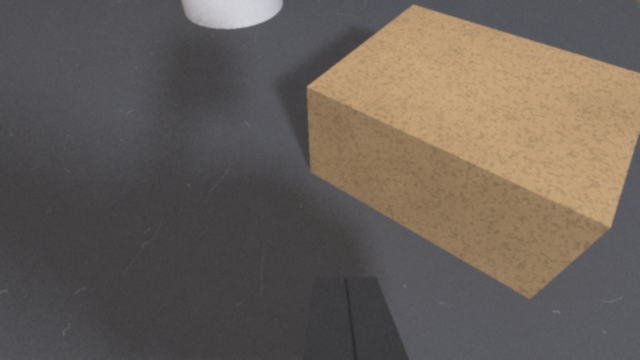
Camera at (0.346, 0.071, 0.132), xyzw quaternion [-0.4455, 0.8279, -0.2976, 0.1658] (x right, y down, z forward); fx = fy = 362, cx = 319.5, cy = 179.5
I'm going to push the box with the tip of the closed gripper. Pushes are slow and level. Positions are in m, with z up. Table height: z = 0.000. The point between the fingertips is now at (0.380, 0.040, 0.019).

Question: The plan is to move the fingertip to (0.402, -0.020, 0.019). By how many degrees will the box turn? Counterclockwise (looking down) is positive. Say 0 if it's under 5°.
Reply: 0

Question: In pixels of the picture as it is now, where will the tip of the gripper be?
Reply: (431, 174)

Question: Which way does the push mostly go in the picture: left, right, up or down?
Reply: up

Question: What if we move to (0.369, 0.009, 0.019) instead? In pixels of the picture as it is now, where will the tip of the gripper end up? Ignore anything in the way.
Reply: (440, 274)
